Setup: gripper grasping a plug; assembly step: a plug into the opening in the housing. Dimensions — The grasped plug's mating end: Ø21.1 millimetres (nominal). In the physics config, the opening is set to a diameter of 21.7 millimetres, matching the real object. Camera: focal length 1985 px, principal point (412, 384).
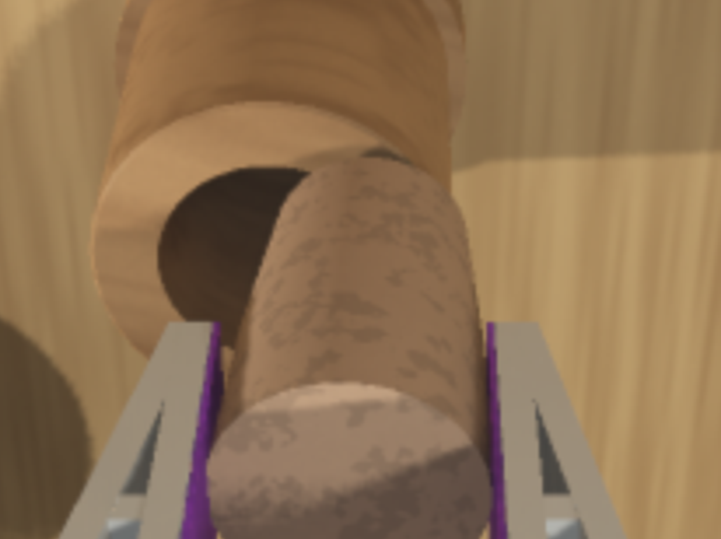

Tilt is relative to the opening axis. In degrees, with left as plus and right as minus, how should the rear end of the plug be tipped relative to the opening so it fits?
-2.0°
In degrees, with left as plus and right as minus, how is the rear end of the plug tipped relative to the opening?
+2.0°
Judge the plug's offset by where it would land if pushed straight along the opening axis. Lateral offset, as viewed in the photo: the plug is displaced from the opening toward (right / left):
Right
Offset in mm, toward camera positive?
5.9 mm
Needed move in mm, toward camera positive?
-5.9 mm
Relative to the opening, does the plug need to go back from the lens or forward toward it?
Back from the lens, 5.9 mm.
